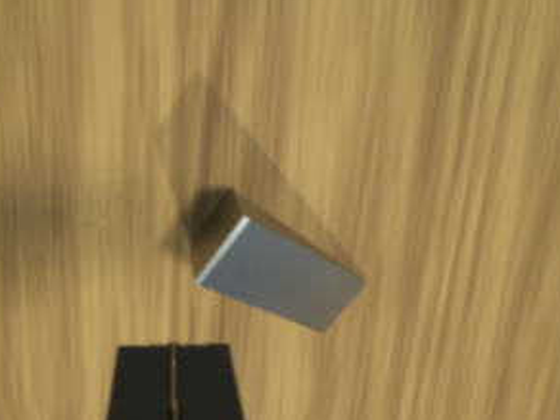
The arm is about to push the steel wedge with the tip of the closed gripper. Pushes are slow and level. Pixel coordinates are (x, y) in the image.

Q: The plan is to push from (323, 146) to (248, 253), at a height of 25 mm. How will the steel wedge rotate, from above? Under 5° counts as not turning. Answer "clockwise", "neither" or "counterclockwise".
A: counterclockwise
